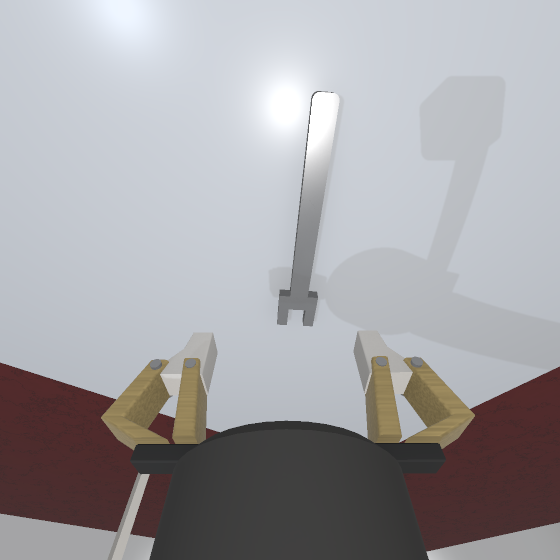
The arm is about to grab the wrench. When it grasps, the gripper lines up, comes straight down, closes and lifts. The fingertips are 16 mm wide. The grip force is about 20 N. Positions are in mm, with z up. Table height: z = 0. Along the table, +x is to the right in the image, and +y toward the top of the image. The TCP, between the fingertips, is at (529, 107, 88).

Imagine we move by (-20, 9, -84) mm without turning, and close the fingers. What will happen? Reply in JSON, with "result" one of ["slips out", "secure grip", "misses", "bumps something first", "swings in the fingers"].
{"result": "bumps something first"}

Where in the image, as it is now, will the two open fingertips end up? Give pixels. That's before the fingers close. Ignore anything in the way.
(207, 246) and (305, 244)

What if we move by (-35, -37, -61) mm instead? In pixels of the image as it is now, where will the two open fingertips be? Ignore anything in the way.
(191, 313) and (284, 312)

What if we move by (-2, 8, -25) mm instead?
(217, 298) and (343, 297)
